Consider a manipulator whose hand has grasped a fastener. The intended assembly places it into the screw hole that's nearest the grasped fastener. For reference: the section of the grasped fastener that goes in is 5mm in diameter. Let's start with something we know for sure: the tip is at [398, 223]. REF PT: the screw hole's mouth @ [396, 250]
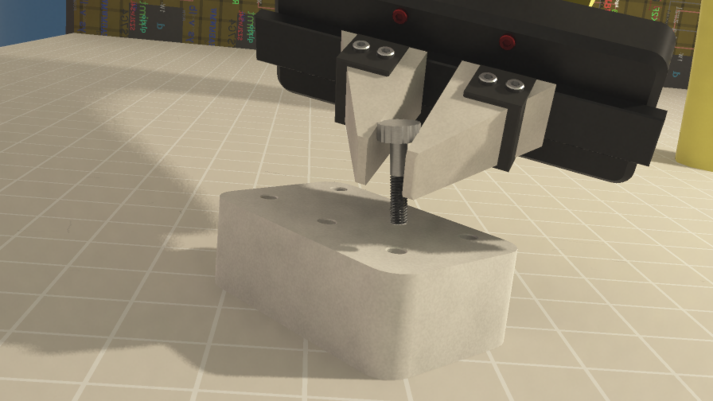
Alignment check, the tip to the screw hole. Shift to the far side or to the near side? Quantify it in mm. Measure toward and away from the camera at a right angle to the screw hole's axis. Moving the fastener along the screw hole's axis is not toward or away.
Far side, 1 mm
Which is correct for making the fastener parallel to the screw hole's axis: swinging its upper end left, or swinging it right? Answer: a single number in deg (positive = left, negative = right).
-6
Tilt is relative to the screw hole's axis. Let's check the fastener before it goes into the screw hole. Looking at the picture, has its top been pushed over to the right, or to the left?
Left
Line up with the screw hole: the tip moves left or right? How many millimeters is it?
0 mm
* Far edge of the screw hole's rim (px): [396, 247]
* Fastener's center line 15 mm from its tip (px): [398, 171]
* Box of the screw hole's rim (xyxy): [386, 247, 406, 253]
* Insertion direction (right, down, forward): [-0.09, 0.96, 0.25]
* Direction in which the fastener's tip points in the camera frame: [0.01, 0.97, 0.26]
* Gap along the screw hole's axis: 8 mm
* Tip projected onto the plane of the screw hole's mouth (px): [395, 251]
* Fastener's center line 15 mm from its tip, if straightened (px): [404, 171]
